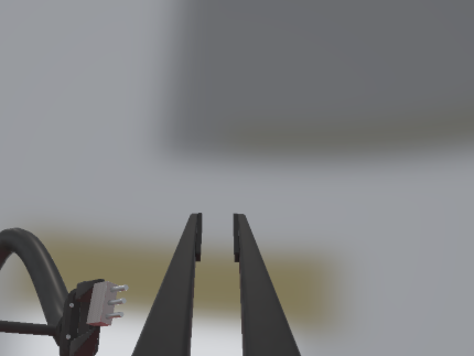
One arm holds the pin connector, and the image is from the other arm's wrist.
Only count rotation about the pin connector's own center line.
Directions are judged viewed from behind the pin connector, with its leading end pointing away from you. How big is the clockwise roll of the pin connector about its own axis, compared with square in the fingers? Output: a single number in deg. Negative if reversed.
-7
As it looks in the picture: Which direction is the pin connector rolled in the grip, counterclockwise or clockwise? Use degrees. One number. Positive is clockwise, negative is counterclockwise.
7
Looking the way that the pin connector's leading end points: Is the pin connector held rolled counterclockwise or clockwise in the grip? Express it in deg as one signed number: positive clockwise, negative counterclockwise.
-7
